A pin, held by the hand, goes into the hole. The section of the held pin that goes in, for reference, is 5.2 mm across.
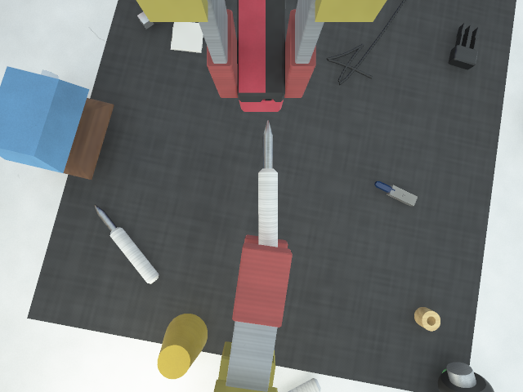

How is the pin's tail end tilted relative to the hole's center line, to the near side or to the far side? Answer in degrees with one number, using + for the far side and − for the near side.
0
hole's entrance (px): (268, 101)
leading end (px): (268, 120)
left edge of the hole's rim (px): (262, 101)
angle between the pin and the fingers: 8°
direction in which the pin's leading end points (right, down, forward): [0.00, -1.00, -0.03]
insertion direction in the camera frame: [0.00, -1.00, -0.04]
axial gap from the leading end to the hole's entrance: 9.7 mm
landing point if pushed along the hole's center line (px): (268, 101)
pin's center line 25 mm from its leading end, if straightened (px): (267, 169)
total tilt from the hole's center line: 0°
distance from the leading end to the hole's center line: 0.0 mm
